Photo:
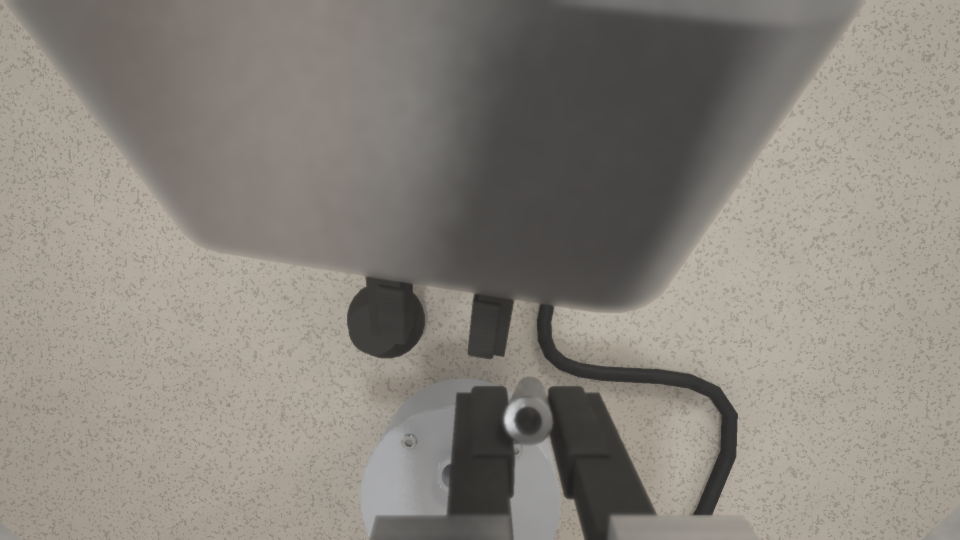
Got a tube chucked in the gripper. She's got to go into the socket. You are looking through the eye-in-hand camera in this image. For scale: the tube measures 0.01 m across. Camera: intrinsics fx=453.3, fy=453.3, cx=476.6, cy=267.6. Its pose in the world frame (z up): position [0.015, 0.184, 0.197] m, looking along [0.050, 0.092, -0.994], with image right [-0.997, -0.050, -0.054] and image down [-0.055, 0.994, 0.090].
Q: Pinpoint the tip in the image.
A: (530, 391)
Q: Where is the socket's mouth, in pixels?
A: (456, 476)
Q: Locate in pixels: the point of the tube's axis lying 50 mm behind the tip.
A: (528, 412)
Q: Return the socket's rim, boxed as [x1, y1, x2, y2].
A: [441, 462, 470, 490]
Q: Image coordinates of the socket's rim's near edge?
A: (456, 462)
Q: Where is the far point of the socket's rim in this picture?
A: (455, 490)
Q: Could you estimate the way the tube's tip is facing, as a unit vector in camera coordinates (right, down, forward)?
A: [0.12, 0.17, 0.98]
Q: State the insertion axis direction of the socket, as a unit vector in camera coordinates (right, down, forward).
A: [0.05, -0.09, 0.99]
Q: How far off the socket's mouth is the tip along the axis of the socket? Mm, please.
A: 7.7 mm
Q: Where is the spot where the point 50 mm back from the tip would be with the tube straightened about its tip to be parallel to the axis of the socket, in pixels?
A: (543, 469)
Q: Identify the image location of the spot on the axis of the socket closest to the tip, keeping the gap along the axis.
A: (453, 488)
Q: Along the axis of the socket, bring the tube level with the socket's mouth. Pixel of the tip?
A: (528, 383)
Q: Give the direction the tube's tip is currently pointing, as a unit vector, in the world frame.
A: [-0.08, 0.25, -0.96]
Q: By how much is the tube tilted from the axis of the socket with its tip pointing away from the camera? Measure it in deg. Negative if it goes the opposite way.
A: 15
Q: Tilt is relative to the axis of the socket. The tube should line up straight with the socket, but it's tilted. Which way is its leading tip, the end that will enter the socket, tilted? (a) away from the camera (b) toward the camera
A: a
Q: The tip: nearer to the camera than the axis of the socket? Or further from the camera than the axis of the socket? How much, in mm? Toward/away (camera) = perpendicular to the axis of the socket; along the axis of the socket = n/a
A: Nearer, 36.8 mm
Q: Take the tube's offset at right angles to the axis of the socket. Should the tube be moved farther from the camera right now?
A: Yes
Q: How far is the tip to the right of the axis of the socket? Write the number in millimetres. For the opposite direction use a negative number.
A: 24.8
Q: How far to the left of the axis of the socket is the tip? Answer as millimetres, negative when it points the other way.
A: -24.8
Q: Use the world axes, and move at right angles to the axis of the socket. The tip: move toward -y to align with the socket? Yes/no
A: No
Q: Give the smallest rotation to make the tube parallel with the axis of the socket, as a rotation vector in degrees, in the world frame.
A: [-15, -5, 0]
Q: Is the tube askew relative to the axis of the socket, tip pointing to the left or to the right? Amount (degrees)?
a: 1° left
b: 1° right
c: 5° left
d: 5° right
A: d
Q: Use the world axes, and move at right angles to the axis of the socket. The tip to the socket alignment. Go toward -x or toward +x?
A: +x
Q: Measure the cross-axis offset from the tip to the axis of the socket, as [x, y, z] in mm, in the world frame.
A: [24.6, 37.0, 0.0]
